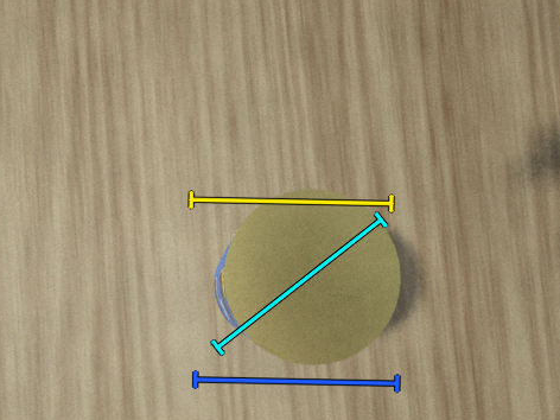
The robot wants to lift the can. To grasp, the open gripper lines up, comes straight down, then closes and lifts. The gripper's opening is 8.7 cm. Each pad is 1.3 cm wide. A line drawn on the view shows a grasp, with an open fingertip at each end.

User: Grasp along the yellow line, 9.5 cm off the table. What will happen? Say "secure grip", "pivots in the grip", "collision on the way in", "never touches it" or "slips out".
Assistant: slips out
